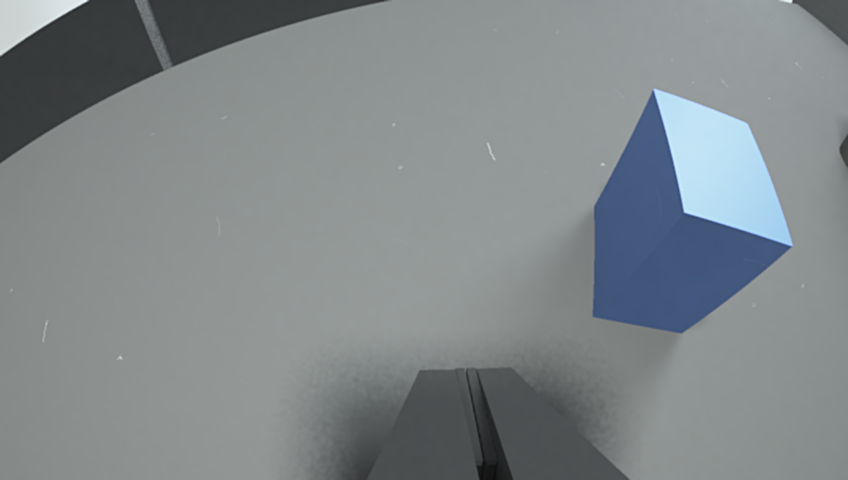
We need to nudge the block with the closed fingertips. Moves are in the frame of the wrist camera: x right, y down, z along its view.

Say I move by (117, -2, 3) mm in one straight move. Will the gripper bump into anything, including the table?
No

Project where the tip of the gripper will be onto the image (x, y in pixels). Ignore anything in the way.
(808, 337)

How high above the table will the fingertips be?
13 mm
